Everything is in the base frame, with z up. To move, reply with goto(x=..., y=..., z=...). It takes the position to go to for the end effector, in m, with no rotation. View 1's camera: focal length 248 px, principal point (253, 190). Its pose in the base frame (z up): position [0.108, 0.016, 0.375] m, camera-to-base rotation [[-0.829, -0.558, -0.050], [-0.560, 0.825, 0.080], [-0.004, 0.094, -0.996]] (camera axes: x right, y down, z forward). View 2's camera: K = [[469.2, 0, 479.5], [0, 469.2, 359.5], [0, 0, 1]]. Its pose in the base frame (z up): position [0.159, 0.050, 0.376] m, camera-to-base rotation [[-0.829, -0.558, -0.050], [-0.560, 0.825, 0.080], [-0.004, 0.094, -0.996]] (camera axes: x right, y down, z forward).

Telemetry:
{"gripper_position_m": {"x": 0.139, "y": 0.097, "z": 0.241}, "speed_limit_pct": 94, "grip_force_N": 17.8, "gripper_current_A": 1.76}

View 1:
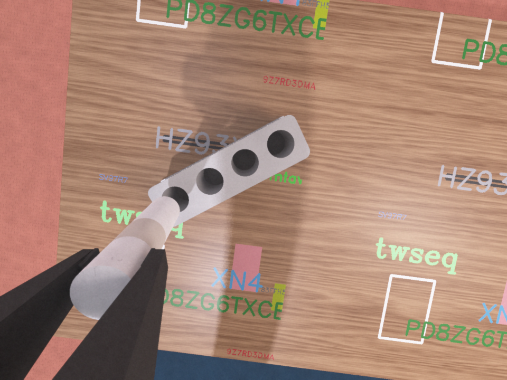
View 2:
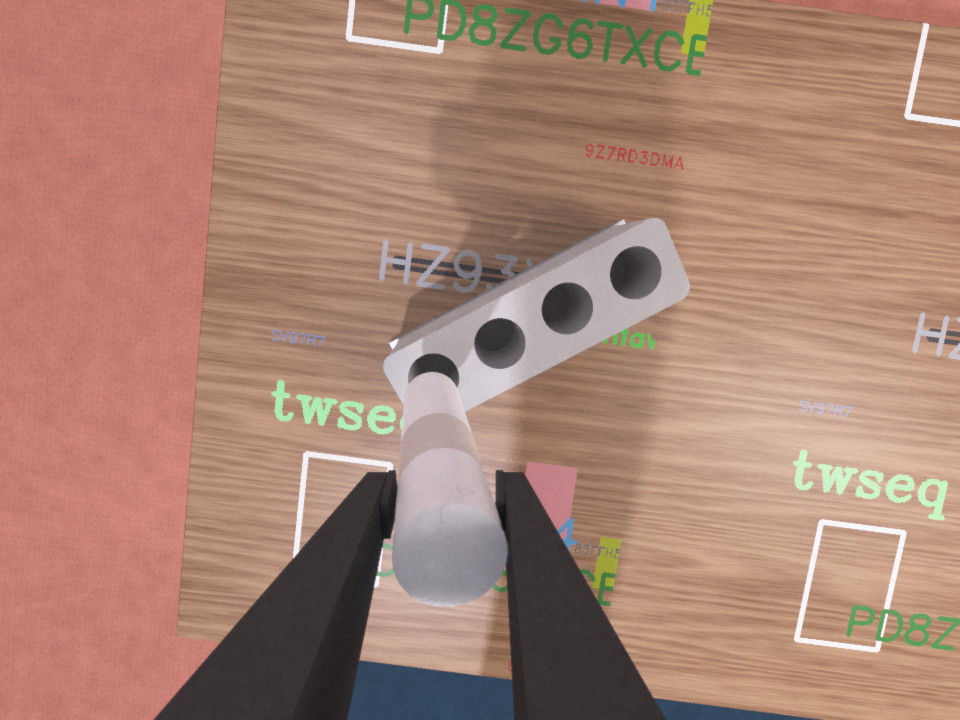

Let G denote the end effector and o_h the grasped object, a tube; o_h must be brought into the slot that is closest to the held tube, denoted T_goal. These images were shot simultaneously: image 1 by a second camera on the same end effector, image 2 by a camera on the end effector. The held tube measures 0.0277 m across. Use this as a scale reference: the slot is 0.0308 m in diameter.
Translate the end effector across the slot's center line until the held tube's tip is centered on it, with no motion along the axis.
goto(x=0.140, y=0.097, z=0.241)

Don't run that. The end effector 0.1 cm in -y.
goto(x=0.139, y=0.096, z=0.241)
